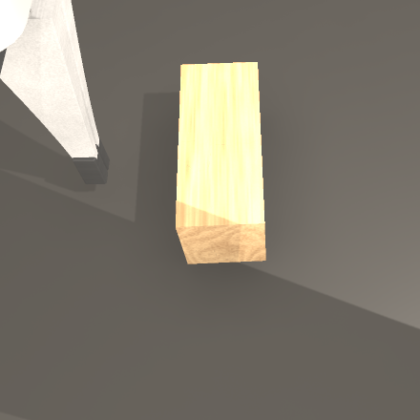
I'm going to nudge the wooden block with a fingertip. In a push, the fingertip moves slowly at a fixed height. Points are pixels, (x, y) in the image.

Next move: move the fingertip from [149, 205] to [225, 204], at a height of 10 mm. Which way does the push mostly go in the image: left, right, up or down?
right

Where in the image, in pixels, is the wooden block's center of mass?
[223, 161]

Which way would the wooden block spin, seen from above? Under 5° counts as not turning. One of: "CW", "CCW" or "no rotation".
CCW
